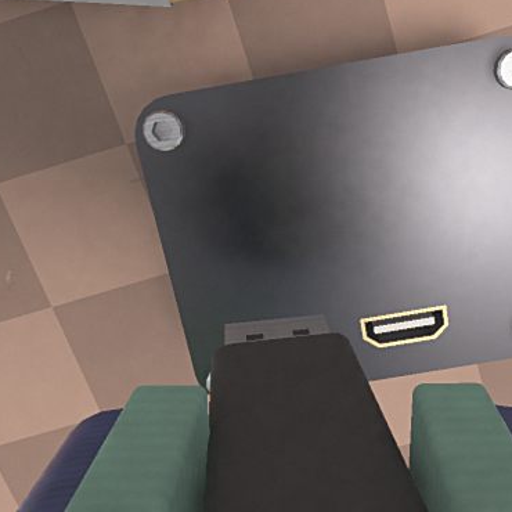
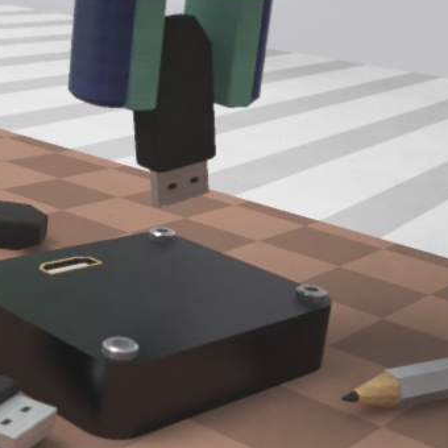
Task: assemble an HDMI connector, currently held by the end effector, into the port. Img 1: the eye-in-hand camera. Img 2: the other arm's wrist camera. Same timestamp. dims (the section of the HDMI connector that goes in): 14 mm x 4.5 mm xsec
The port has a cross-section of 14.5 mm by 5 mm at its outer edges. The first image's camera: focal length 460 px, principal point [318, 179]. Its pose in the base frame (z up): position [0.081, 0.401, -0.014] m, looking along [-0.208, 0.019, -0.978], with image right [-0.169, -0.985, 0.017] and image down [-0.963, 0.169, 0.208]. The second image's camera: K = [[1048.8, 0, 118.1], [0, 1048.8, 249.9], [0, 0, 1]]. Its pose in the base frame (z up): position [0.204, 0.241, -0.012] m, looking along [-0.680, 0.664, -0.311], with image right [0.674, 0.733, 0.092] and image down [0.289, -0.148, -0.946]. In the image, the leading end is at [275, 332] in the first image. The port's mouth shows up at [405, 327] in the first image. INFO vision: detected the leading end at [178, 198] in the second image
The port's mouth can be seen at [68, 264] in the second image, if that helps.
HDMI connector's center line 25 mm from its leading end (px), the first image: [304, 480]
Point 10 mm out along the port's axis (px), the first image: [417, 359]
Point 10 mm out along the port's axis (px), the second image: [71, 222]
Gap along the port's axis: 16.6 mm
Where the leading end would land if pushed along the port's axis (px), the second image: [170, 266]
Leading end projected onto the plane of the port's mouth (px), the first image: [282, 283]
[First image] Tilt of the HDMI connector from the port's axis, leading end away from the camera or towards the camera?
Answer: Towards
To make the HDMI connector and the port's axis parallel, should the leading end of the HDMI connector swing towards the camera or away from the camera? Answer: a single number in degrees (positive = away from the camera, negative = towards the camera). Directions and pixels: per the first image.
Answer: 3
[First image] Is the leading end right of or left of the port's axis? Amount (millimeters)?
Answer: Left, 20.8 mm
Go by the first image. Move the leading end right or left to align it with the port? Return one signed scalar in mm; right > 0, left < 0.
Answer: 20.8
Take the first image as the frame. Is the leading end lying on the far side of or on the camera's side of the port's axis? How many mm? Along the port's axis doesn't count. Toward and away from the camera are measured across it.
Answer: Camera's side, 12.2 mm
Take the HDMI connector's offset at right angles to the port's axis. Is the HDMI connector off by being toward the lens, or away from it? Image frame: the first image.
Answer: Toward the lens, 12.2 mm.
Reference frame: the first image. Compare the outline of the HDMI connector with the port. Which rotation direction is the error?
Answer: Clockwise
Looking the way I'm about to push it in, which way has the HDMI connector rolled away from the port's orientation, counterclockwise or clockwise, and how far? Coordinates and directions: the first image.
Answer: Clockwise, 10°.
